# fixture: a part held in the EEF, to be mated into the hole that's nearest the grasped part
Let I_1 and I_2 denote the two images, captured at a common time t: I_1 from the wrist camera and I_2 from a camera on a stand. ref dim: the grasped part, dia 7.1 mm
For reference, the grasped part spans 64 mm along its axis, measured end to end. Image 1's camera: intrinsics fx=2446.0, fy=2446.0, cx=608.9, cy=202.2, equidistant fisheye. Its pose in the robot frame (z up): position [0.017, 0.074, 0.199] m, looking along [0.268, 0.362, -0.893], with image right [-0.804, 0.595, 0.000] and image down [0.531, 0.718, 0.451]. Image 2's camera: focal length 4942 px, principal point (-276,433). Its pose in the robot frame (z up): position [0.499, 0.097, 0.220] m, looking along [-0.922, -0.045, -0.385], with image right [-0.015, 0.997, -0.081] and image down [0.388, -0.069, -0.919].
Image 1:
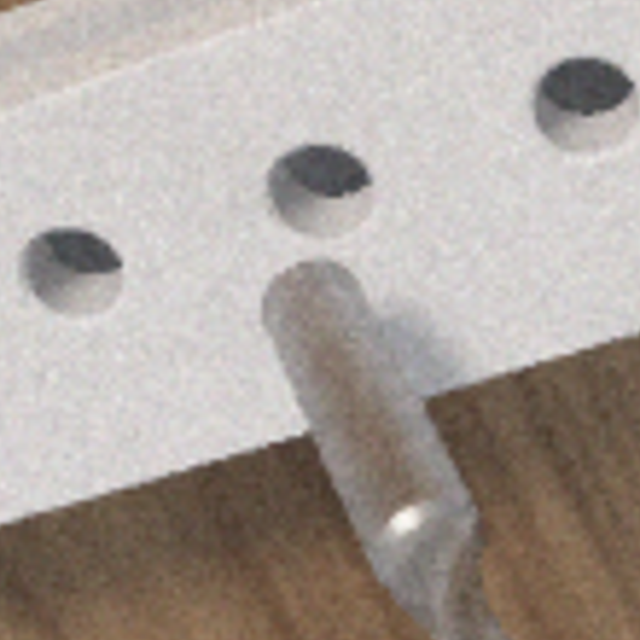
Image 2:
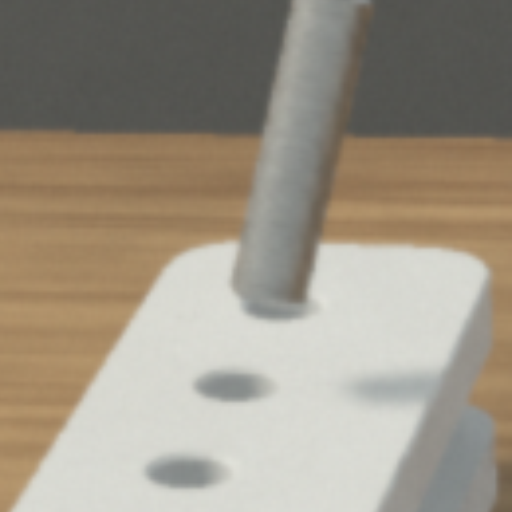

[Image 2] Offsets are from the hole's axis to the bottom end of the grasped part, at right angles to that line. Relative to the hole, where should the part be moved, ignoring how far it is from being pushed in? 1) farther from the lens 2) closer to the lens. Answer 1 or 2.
1
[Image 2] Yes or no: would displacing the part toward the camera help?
No
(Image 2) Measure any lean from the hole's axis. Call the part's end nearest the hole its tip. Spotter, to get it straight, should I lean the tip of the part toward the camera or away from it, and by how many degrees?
Away from the camera, 15°
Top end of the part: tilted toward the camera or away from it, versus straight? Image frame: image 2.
Away
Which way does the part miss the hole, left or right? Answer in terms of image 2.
right
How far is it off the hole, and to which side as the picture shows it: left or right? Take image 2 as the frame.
2.8 mm to the right
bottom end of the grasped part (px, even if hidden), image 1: (308,298)
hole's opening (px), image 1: (322,195)
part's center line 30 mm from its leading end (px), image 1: (439,567)
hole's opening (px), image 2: (239,383)
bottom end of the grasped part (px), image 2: (266,302)
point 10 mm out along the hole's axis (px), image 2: (234,282)
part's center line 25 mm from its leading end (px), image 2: (326,31)
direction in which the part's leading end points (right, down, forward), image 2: [-0.20, 0.97, 0.16]
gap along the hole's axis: 8.7 mm
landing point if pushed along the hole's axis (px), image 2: (270,390)
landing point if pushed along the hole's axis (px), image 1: (321,239)
